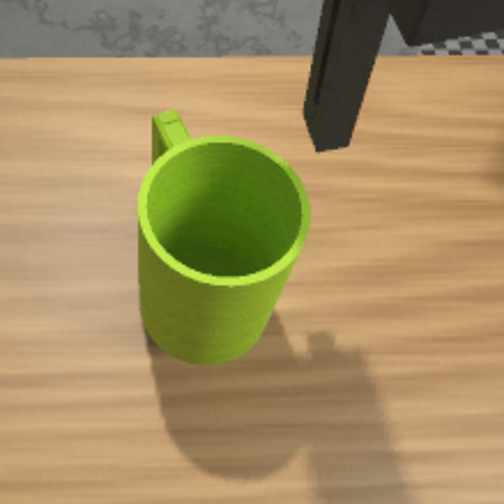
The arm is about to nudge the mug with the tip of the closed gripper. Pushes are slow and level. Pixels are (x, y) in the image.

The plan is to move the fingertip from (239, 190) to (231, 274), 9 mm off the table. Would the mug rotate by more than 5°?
Yes
